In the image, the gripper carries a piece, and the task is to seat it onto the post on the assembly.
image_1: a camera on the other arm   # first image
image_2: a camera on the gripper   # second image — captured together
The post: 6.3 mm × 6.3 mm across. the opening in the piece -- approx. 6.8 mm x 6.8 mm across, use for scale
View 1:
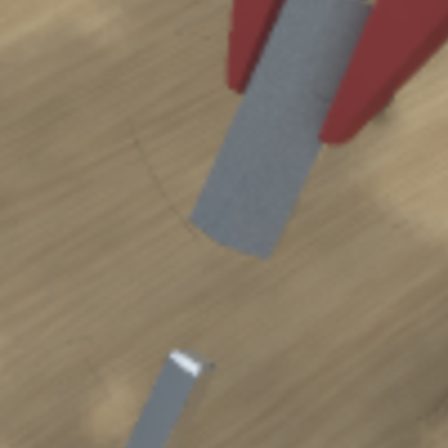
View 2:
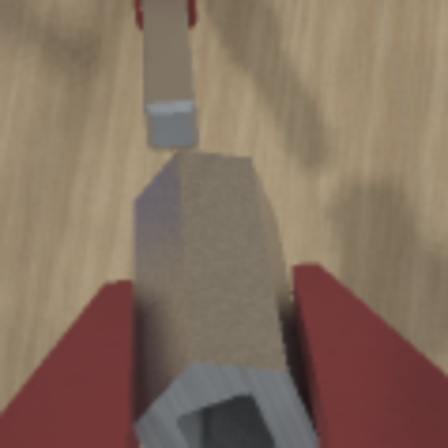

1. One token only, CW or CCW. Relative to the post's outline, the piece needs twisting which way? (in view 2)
CW

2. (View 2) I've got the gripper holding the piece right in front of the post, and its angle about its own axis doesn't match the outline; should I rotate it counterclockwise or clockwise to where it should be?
Rotate it 16.9° clockwise.

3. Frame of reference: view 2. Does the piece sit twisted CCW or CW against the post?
It sits twisted 16.9° CCW.

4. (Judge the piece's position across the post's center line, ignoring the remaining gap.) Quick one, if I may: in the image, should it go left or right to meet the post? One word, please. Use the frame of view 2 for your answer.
left

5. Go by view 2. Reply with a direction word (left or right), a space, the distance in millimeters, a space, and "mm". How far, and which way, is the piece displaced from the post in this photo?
right 3.1 mm

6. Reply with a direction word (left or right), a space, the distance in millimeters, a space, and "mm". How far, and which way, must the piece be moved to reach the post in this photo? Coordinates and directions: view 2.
left 3.1 mm
